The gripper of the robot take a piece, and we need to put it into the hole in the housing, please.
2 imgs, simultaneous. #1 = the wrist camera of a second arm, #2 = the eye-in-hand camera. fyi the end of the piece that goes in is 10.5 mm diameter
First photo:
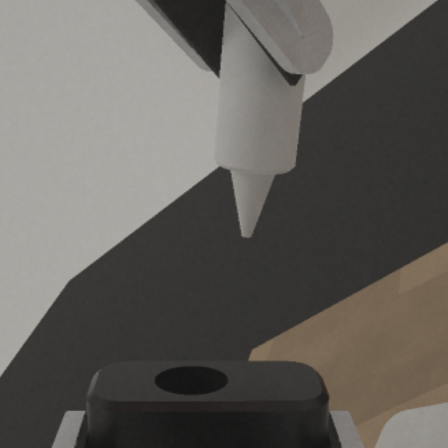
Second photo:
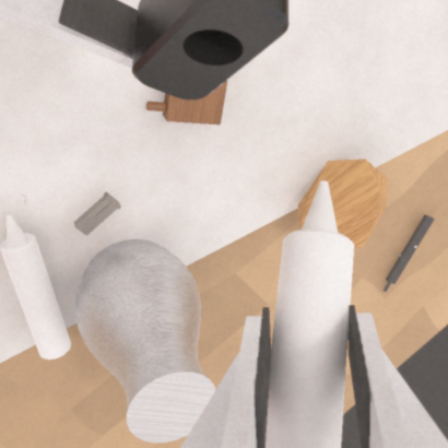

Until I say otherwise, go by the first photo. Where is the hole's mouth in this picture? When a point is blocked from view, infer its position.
x=191, y=379
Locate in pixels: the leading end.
x=246, y=236
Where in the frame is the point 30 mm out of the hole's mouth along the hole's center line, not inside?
x=191, y=214
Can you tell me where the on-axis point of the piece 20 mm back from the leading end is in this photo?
x=255, y=148
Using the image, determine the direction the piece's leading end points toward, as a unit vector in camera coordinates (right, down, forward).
[-0.08, 0.94, 0.33]
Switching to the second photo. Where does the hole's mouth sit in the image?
x=213, y=48
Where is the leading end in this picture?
x=323, y=182
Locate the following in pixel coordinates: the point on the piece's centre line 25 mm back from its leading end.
x=315, y=273
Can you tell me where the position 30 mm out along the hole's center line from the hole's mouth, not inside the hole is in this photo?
x=208, y=170
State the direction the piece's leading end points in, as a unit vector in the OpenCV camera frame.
[0.08, -0.92, 0.39]
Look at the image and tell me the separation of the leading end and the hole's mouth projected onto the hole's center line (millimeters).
16.9
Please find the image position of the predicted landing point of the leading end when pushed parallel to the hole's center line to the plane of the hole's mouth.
x=321, y=126
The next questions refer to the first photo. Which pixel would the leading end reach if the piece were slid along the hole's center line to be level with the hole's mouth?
x=245, y=307
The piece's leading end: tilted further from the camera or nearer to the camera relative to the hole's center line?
further
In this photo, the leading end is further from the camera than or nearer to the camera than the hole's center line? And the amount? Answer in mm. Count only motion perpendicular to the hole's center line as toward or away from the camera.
42.6 mm further
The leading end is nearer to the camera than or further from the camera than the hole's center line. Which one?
further
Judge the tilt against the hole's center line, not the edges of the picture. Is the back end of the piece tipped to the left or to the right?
right
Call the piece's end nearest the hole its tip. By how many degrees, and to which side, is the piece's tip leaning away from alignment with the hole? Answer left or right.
4.5 degrees, left
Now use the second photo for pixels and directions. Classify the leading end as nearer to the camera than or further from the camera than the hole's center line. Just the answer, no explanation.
further
